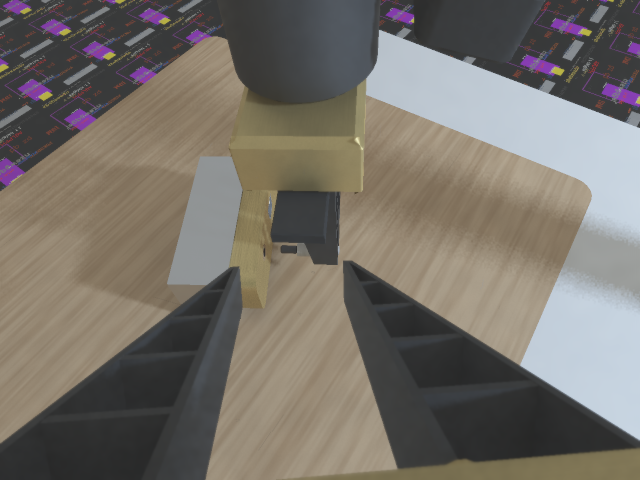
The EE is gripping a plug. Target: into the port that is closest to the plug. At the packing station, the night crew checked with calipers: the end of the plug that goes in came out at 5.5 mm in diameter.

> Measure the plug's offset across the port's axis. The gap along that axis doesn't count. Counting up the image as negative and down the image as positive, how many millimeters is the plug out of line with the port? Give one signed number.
-2 mm
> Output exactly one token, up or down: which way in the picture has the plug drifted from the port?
up
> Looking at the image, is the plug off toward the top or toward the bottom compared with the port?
It's off toward the top of the image.
